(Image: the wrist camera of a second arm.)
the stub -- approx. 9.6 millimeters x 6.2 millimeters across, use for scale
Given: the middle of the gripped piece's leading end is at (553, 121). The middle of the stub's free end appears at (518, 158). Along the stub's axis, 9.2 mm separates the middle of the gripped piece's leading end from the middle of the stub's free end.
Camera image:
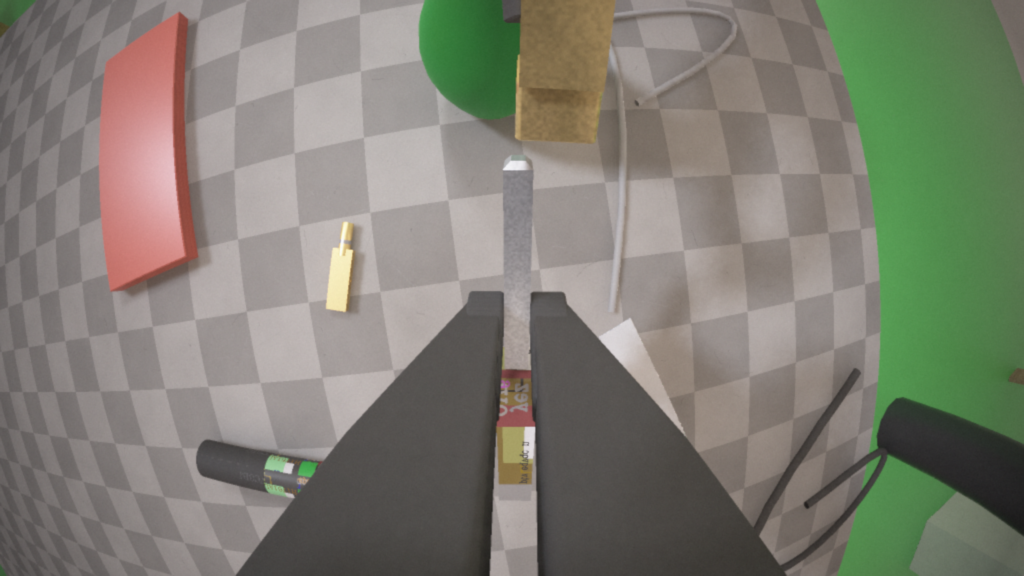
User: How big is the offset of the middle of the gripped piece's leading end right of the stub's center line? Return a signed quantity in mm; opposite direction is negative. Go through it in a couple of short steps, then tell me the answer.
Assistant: Leading end at (553, 121), stub at (518, 158)
Gap along the axis ≈ 9.2 mm
Pushed straight on, it lands at (551, 168)
Its miss has a component of 33.6 px right
Scale that way ≈ 4.98 px/mm
Offset = 33.6 / 4.98 = 6.7 mm
Final answer: 6.7
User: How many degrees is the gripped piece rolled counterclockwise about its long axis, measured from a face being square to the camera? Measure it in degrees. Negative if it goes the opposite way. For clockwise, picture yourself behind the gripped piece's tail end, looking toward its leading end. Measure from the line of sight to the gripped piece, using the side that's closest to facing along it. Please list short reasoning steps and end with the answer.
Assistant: Across its leading end, its midline runs from (516, 119) to (589, 123)
Square to the camera, that would run from (516, 118) to (590, 125)
So it's rolled about 5° counterclockwise
Final answer: 5
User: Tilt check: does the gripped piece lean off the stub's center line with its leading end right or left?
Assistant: left
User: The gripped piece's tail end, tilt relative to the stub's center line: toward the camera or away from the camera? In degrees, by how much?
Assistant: toward, 19 deg
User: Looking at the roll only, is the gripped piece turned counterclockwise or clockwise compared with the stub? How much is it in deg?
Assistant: 0 deg
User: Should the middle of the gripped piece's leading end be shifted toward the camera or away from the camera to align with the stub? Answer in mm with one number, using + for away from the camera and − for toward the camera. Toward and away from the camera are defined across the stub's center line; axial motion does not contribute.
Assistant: 9.8
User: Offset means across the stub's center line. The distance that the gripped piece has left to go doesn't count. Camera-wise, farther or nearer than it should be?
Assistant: Nearer
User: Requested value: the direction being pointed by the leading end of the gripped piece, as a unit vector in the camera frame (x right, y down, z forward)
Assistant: [-0.02, 0.67, 0.75]
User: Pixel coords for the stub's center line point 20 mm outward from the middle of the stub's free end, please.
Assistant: (518, 64)
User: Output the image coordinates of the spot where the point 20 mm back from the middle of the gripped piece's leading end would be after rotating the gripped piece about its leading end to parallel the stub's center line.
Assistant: (555, 15)
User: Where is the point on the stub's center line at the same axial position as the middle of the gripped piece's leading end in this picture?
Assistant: (518, 115)
